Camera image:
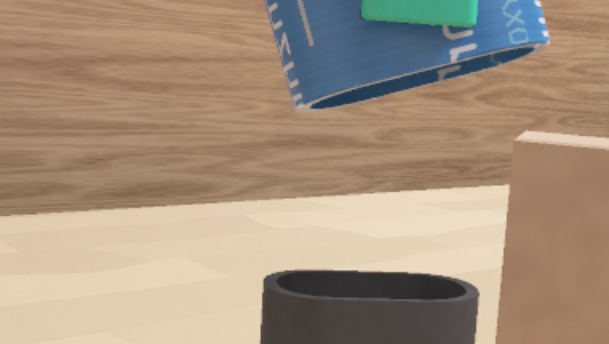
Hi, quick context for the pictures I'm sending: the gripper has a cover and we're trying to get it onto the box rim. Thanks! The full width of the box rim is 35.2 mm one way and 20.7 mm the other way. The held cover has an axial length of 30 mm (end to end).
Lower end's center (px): (423, 78)
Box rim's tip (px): (372, 284)
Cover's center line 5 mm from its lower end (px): (414, 47)
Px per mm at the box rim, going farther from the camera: 1.4
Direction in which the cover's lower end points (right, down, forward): [0.26, 0.96, 0.06]
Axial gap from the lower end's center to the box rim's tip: 34.2 mm
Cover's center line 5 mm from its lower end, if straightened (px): (425, 46)
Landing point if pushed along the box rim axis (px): (407, 293)

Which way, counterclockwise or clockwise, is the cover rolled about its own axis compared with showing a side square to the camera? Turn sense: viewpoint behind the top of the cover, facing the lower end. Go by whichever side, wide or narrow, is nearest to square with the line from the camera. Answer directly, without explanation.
Counterclockwise

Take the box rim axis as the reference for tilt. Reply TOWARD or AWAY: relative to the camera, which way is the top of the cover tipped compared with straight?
AWAY

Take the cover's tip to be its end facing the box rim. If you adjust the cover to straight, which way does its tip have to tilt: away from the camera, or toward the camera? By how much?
Away from the camera, 8 degrees

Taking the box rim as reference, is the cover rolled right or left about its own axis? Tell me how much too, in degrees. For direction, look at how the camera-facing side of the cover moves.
Left, 7°

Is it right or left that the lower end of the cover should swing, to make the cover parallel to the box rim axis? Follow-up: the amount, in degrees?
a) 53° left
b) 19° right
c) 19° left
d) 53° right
c

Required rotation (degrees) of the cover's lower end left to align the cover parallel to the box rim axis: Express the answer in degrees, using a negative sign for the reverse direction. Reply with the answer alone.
19

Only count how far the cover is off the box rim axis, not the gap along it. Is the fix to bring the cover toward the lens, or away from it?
Away from the lens, 4.2 mm.
